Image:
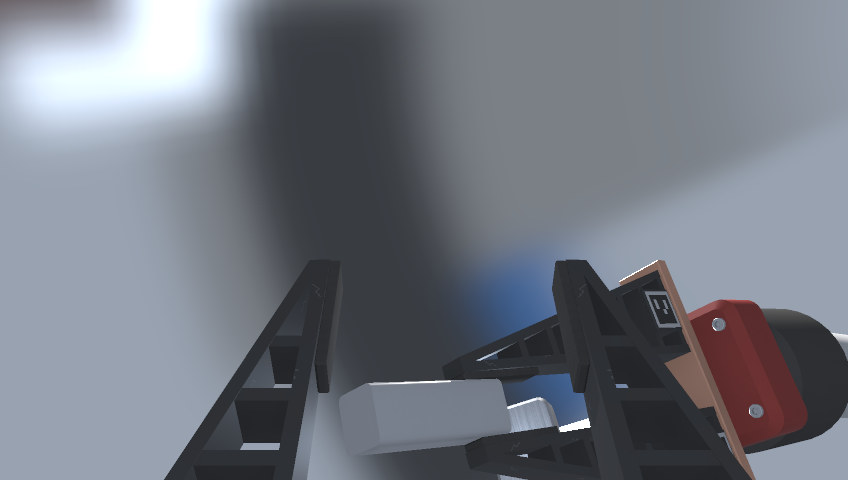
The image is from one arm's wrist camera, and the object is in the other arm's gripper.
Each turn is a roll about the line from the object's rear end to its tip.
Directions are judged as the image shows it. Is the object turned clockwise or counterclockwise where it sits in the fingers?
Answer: Clockwise

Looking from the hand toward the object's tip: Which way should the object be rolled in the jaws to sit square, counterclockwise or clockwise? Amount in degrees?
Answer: 3 degrees clockwise
